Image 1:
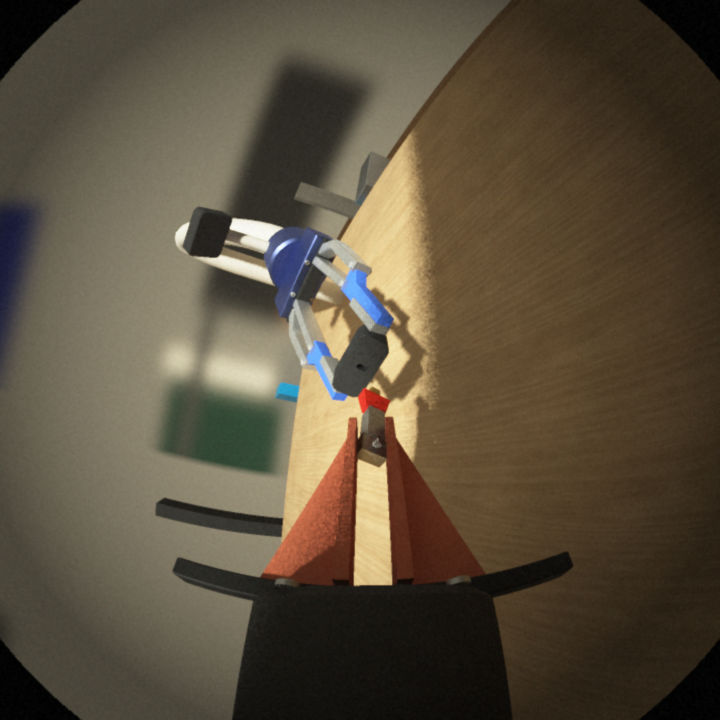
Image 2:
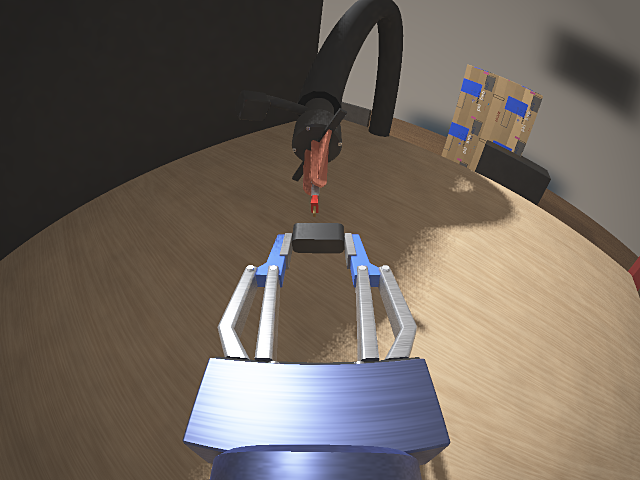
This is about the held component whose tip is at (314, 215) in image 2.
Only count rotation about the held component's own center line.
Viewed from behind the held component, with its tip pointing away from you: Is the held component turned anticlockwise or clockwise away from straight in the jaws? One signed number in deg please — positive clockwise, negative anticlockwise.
31

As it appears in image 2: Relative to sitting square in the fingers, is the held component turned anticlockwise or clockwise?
Anticlockwise

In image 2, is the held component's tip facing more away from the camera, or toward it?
Toward
